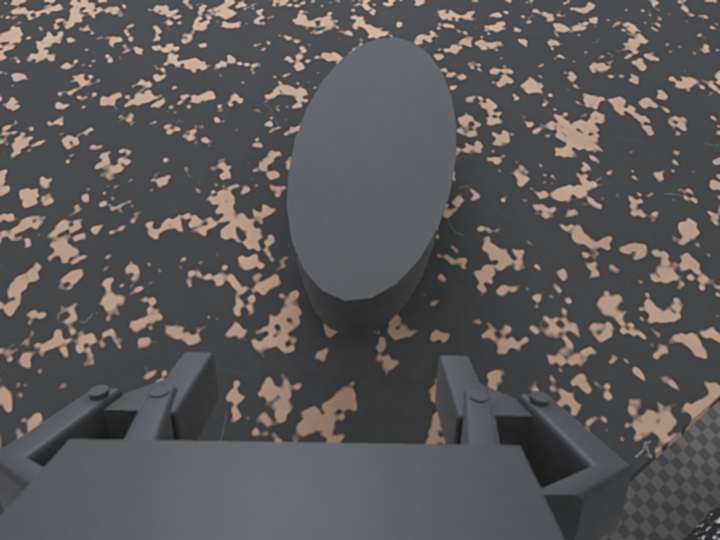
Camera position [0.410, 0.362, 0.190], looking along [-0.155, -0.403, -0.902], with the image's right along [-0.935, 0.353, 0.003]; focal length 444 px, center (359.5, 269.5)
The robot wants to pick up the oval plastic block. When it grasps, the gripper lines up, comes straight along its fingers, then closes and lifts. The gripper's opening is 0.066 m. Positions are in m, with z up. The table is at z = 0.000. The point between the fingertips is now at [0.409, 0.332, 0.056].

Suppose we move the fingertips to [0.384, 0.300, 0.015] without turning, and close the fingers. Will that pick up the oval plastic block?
No.
